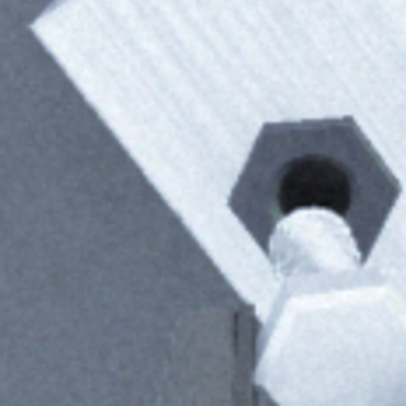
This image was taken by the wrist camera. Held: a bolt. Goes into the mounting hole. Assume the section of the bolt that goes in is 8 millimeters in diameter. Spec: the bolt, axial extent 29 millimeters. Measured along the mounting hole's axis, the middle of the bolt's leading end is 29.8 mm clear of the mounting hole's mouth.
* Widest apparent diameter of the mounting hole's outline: 75 px
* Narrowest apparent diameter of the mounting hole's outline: 71 px
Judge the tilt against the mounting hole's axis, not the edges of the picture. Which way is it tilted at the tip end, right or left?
left
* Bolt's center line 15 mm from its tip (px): (327, 306)
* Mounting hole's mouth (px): (314, 198)
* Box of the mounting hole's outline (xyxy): [276, 163, 352, 234]
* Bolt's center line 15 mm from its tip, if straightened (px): (307, 311)
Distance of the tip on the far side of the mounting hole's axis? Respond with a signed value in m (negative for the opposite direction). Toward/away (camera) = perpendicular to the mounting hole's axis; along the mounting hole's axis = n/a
-0.005
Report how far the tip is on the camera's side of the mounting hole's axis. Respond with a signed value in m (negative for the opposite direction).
0.005
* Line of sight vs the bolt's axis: 19 deg
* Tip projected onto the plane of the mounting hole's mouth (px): (315, 155)
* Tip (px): (310, 248)
